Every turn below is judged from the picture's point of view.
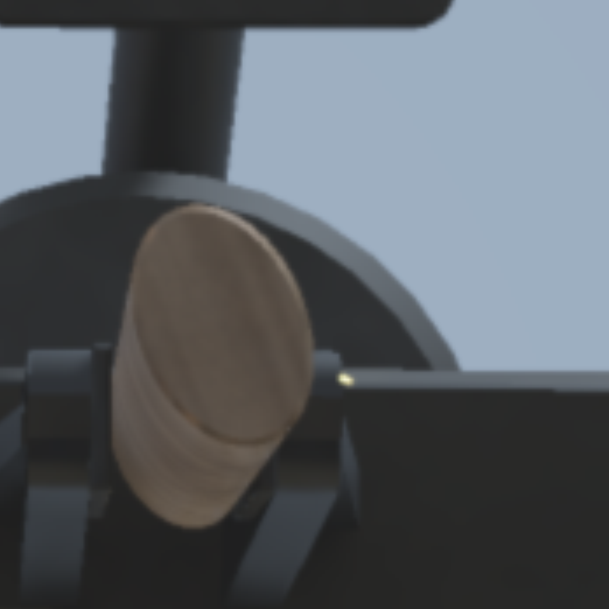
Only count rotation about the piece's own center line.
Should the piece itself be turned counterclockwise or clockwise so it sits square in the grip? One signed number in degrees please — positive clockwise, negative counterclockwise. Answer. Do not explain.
22
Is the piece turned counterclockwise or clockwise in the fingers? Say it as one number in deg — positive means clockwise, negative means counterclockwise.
-22
